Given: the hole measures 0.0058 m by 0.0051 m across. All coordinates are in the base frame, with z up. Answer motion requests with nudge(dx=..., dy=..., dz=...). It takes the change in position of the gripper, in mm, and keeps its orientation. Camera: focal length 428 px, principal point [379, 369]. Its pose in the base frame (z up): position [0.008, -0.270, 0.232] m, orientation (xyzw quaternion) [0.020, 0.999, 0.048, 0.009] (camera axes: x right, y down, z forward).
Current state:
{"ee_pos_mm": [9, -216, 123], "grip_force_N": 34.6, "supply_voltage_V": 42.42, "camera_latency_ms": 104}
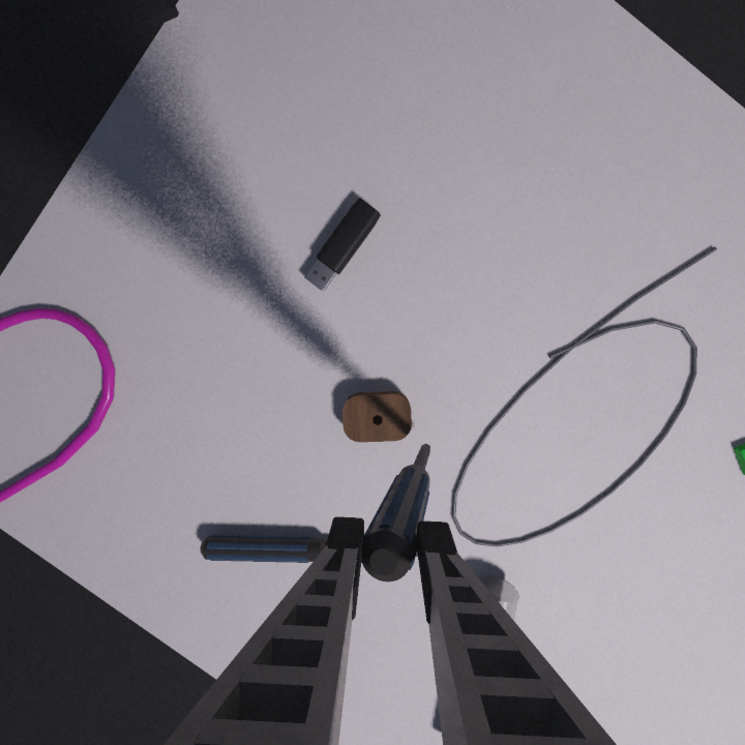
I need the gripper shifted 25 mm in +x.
nudge(dx=25, dy=0, dz=0)
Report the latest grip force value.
34.6 N
